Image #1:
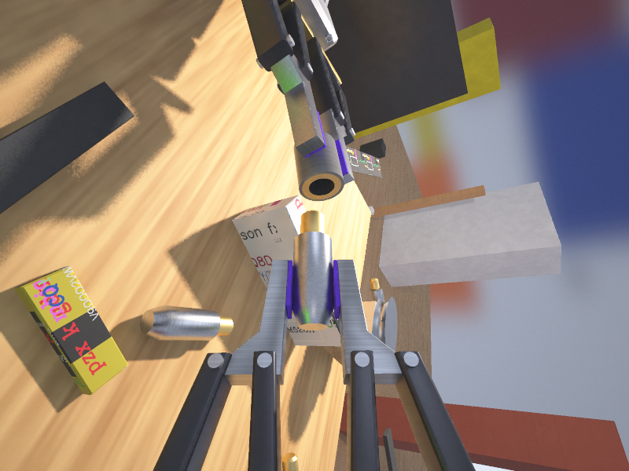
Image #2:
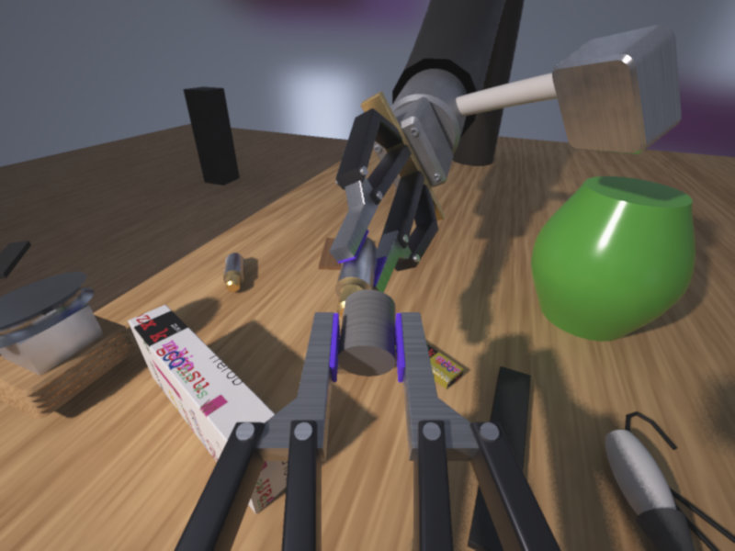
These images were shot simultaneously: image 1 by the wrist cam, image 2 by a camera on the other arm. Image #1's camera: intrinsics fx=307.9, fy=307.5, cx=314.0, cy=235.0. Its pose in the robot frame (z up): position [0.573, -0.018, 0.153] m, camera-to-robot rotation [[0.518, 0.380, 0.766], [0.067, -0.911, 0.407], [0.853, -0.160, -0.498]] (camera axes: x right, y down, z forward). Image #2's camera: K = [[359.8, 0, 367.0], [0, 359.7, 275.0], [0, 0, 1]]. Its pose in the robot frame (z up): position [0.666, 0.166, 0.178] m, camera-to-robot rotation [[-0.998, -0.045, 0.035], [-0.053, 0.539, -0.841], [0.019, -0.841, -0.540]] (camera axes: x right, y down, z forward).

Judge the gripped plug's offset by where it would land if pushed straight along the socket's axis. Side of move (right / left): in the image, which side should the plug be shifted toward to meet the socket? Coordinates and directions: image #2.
Right
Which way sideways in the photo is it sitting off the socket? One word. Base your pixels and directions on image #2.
left
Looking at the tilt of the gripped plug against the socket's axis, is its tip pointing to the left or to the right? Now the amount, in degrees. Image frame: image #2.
4° left
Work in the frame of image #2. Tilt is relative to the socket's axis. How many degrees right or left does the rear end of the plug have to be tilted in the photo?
4° left.
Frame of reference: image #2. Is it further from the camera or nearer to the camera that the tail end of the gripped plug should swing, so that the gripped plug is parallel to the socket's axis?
Nearer
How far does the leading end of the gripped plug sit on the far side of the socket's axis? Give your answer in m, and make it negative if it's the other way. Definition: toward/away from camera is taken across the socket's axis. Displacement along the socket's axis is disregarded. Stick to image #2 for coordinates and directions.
0.0115
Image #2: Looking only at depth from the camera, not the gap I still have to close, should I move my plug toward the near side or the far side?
Toward the near side.
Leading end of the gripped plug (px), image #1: [312, 214]
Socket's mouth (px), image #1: [321, 187]
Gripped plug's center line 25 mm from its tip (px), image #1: [312, 264]
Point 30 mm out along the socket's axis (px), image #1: [332, 247]
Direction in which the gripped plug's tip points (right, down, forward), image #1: [-0.01, -0.86, 0.51]
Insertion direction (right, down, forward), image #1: [-0.13, -0.85, 0.51]
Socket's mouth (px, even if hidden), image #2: [369, 306]
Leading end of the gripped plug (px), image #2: [348, 313]
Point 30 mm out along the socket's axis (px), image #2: [373, 254]
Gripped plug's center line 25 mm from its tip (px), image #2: [356, 275]
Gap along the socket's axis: 0.0047 m
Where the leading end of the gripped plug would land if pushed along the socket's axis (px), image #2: [347, 322]
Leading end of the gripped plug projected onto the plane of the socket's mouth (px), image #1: [311, 206]
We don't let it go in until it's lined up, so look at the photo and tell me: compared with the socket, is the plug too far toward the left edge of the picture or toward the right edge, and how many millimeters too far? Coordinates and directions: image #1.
Toward the left edge, 6.0 mm
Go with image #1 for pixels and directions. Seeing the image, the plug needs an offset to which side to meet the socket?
The right
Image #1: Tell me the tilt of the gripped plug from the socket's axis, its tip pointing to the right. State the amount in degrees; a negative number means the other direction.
7
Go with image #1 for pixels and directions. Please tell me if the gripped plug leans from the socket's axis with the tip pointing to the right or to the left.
Right
